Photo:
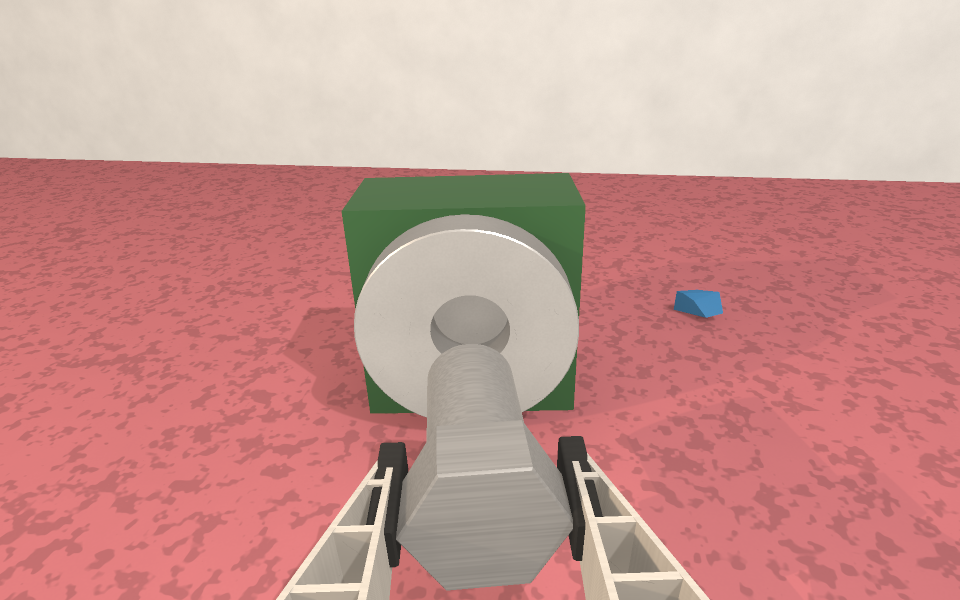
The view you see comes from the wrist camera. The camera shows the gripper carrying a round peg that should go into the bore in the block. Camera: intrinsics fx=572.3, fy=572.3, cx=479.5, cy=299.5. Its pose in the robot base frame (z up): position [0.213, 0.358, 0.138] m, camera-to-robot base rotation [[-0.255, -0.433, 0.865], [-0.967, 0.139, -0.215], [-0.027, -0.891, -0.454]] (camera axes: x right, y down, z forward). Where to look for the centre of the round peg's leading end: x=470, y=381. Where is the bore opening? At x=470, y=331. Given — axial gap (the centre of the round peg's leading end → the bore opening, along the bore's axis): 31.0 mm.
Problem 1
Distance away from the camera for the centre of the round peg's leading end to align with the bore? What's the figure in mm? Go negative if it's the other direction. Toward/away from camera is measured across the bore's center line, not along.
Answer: 0.3
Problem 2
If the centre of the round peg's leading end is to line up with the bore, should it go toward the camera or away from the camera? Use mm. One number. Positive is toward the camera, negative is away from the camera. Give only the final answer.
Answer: -0.3
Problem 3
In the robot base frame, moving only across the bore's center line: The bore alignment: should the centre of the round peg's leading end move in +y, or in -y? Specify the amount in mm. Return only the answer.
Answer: +y, 0.7 mm
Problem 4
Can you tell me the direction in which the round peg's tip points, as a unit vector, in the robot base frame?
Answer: [0.98, -0.18, -0.03]
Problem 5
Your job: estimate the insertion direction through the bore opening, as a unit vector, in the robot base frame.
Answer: [0.97, -0.26, 0.00]
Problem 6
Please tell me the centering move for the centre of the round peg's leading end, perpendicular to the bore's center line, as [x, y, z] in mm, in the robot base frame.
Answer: [0.2, 0.7, -0.2]
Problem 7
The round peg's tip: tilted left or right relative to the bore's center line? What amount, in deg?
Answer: Left, 5°
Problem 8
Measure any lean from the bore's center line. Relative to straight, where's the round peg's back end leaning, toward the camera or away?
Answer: It's leaning toward the camera.
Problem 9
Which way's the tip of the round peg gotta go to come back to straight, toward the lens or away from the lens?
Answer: Toward
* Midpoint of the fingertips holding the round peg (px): x=482, y=456
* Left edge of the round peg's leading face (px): x=427, y=381
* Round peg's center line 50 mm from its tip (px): x=483, y=501
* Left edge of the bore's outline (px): x=430, y=329
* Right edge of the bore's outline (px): x=510, y=332
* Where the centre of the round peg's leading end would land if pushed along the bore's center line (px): x=472, y=330
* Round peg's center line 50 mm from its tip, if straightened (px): x=465, y=508
